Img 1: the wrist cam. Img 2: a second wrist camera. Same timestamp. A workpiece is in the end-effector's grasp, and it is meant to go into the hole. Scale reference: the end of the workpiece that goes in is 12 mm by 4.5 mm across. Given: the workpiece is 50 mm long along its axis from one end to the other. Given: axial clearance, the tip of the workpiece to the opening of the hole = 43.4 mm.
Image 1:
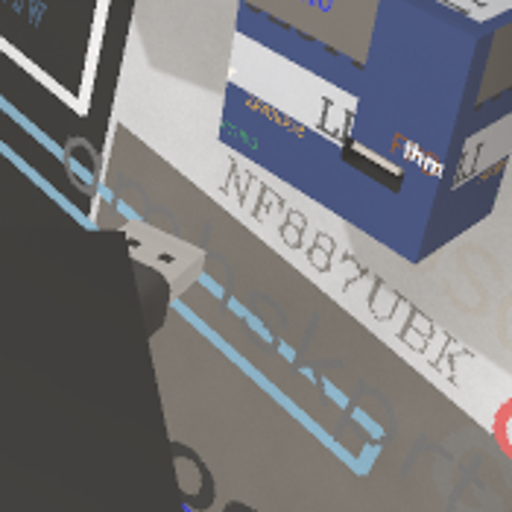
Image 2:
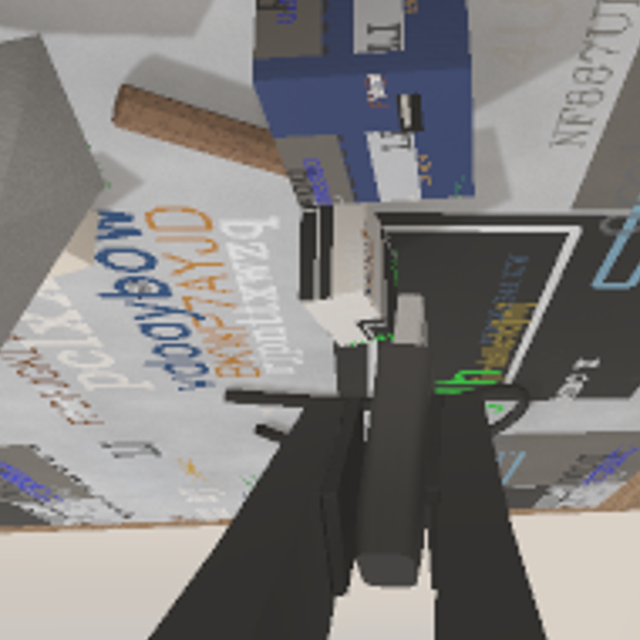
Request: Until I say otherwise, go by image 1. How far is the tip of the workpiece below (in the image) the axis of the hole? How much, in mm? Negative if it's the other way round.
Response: -3.7

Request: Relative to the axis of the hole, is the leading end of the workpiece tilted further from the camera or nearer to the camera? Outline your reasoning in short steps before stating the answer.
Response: If it were straight, the workpiece would be seen about 53° from end-on
It's seen about 40° from end-on
Its tail end leans 53 - 40 = 13° nearer to the camera, so its leading end points further from the camera
Answer: Further
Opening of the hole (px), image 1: (372, 164)
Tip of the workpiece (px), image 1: (167, 246)
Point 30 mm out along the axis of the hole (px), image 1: (249, 231)
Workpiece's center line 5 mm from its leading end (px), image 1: (149, 261)
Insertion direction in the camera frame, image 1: [0.75, -0.37, 0.55]
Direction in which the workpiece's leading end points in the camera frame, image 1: [0.54, -0.41, 0.73]
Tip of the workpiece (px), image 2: (412, 315)
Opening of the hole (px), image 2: (410, 113)
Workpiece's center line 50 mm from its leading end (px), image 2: (387, 569)
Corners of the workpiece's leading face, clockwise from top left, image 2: (398, 294), (422, 294), (426, 335), (403, 334)
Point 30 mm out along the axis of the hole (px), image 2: (414, 242)
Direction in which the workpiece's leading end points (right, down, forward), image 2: [0.04, -0.79, 0.61]
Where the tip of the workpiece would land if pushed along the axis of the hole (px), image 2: (406, 125)
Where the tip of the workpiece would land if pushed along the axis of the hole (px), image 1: (354, 147)
